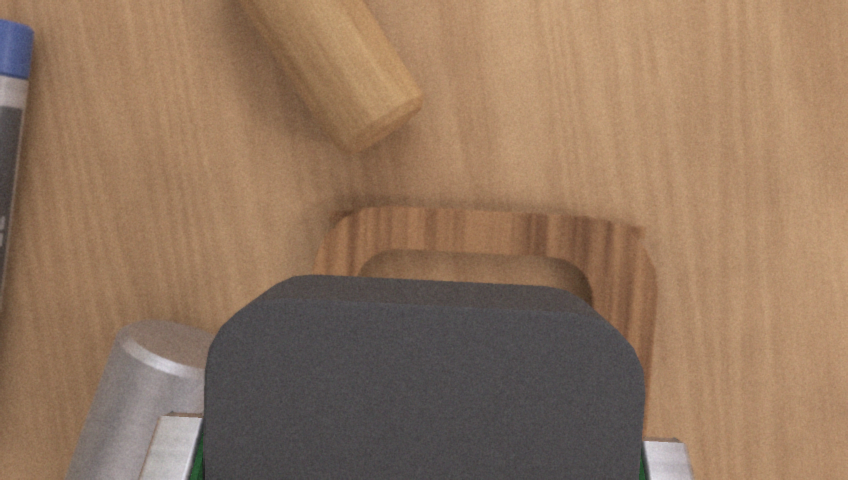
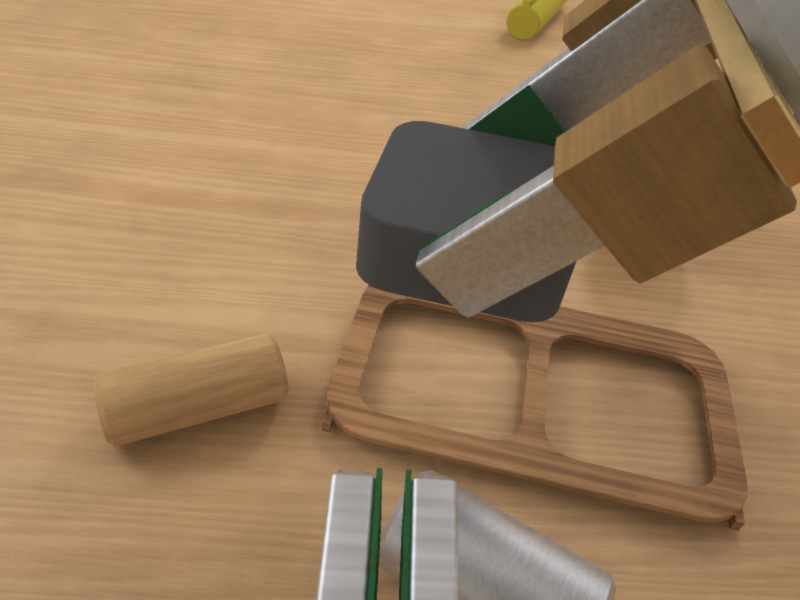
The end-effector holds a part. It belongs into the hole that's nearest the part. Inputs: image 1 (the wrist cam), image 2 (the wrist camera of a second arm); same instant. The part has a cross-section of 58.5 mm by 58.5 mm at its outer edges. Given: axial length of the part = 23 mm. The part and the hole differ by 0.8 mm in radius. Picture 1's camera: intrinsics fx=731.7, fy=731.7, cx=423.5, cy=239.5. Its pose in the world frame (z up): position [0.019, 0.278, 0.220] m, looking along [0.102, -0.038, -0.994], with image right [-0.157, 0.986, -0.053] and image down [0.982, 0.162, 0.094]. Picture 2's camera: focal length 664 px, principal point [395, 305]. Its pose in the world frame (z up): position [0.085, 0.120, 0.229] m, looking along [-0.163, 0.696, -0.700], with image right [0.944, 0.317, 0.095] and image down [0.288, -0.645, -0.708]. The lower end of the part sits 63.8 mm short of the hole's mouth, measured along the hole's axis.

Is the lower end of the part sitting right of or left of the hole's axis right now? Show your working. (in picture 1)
Leading end at [420, 454], hole at [468, 371]
Gap along the axis ≈ 63.8 mm
Pushed straight in, it lands at [435, 356]
Its miss has a component of 34.0 px left
Scale that way ≈ 3.97 px/mm
Offset = 34.0 / 3.97 = 8.6 mm
Answer: left
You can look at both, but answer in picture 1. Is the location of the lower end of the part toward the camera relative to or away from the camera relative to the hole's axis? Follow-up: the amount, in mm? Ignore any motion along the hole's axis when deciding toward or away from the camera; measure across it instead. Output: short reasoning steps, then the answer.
Picture 1: leading end at [420, 454], hole at [468, 371]
Picture 2: leading end at [465, 245], hole at [448, 362]
Let g be the gap along the axis, d the offset away from picture 1's camera, and s the offset to the right in picture 1
s ≈ -8.6 mm
In picture 1 it looks 13.4 mm out along the axis: 0.27 g + 0.96 d + 0.08 s = 13.4
In picture 2 it looks 35.9 mm out along the axis: 0.66 g + 0.01 d + 0.75 s = 35.9
Solving: g = 64.2 mm, d = -3.4 mm
Answer: toward, 3.4 mm
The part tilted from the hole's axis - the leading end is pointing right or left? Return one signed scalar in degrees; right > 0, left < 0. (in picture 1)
-2
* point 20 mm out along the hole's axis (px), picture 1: [469, 395]
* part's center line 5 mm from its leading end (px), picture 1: [420, 466]
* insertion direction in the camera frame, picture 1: [0.05, -0.09, 0.99]
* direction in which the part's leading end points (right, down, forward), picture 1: [0.01, -0.10, 1.00]
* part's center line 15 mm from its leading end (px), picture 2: [474, 203]
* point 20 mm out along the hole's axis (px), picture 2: [456, 326]
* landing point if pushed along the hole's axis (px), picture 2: [436, 377]
